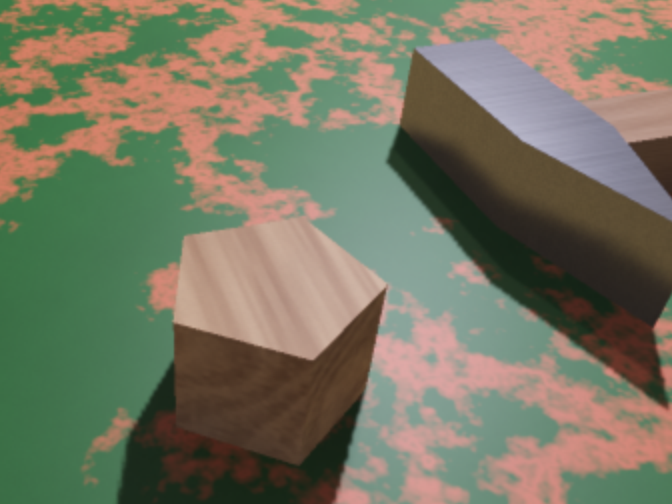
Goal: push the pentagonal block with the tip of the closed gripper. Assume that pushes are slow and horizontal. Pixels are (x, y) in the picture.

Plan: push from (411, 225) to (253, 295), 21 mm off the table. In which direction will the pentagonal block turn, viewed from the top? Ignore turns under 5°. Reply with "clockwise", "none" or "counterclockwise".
counterclockwise
